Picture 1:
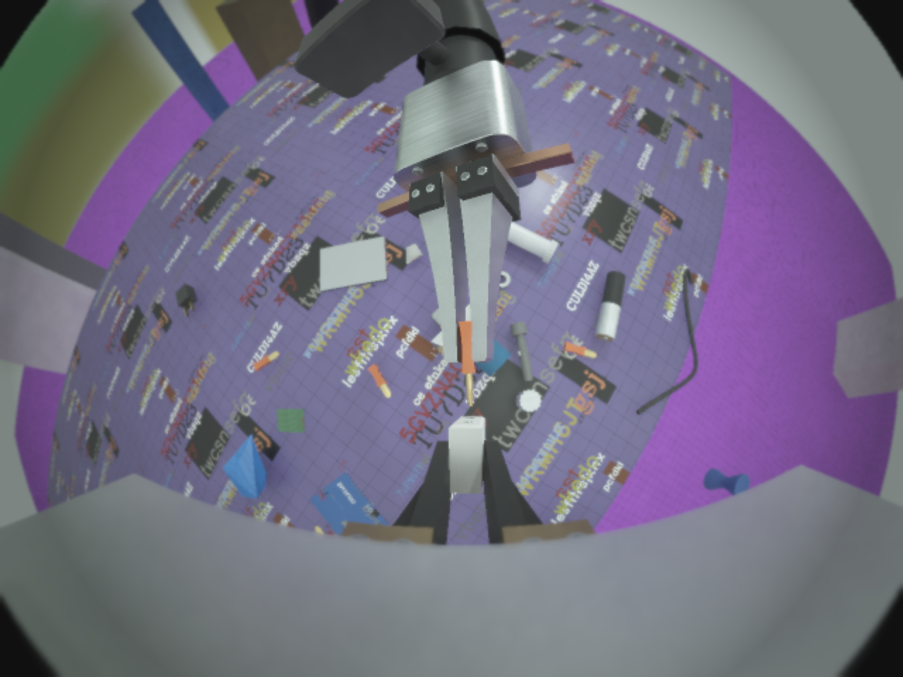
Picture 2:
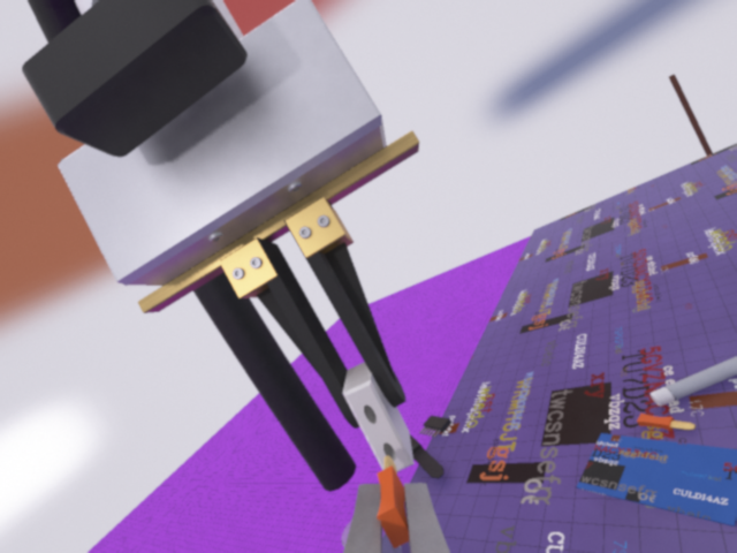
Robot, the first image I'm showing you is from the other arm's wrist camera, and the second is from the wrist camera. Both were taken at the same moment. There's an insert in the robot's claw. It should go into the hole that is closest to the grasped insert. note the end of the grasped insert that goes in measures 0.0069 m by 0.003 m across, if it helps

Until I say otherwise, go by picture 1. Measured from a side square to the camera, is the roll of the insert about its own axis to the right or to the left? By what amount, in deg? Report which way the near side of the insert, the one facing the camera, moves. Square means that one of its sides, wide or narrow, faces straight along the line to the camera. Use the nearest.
Can't tell exactly from this view: probably between 9 deg left and 30 deg right. A closer look or another angle would help.
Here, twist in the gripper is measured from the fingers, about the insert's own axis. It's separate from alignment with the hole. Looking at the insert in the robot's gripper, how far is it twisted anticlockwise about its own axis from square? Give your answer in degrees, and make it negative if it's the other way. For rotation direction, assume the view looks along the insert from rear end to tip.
+26
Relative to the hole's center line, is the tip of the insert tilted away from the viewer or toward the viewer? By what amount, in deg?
5 deg away
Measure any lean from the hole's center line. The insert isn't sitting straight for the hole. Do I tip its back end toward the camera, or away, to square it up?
Away
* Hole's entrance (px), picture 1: [470, 418]
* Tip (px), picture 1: [470, 405]
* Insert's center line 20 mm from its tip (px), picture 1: [467, 356]
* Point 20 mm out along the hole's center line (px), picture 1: [470, 369]
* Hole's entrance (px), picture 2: [389, 452]
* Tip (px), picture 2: [390, 460]
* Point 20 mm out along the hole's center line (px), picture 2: [391, 489]
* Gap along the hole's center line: 5.1 mm
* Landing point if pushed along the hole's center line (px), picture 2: [389, 452]
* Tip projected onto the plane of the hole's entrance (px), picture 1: [470, 417]
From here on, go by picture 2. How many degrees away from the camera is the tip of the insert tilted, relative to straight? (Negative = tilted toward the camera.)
6°
